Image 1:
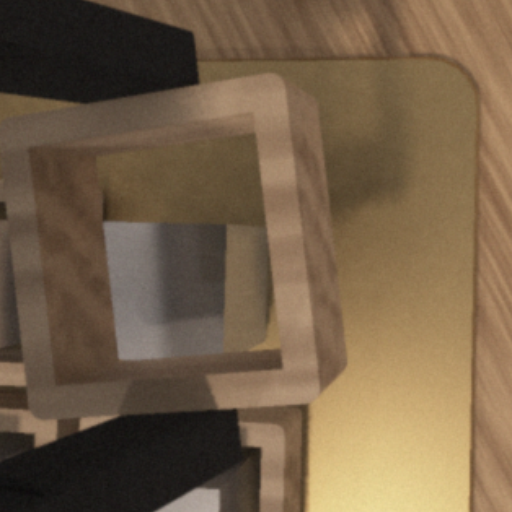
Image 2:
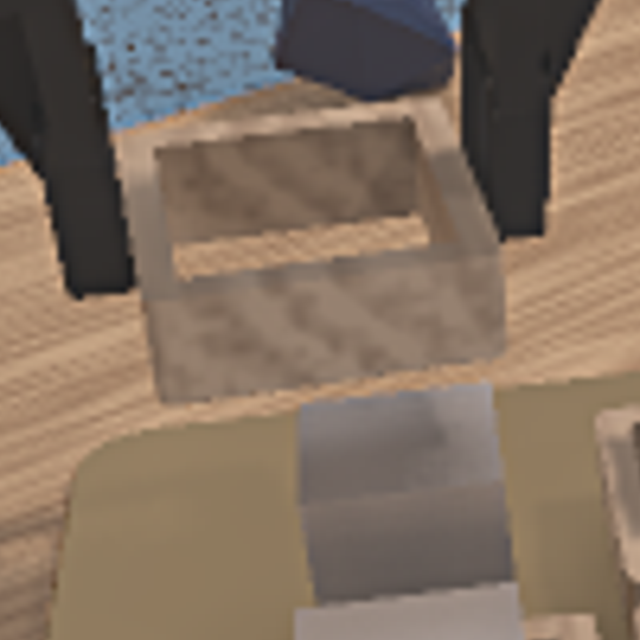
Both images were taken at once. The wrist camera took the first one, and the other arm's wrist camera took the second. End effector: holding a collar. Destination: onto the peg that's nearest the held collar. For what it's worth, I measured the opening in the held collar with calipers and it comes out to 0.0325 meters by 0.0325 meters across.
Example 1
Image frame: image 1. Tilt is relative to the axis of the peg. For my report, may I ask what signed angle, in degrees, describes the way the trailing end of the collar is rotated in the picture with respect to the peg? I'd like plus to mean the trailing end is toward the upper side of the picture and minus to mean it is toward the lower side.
-2°
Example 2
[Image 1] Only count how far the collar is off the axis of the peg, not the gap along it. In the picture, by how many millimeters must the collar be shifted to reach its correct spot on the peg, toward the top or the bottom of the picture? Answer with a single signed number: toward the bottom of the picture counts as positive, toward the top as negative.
+6.4 mm
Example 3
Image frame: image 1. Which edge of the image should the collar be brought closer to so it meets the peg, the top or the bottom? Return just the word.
bottom
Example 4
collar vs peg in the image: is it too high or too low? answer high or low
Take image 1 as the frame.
high
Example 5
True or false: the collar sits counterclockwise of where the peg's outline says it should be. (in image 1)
True.
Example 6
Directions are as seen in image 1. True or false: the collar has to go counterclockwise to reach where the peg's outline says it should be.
False.
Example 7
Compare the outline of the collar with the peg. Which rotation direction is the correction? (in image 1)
Clockwise
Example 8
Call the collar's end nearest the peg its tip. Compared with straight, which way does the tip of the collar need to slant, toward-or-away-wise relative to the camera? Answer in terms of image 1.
Away from the camera
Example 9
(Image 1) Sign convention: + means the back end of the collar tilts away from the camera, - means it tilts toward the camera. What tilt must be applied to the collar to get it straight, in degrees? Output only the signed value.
-5
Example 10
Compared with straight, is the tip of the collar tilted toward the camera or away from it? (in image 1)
The tip is tilted 5° toward the camera.
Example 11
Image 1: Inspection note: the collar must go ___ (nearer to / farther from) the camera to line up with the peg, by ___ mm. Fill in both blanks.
Farther from, 14.6 mm
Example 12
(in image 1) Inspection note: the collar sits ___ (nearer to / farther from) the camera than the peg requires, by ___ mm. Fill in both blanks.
Nearer to, 14.6 mm
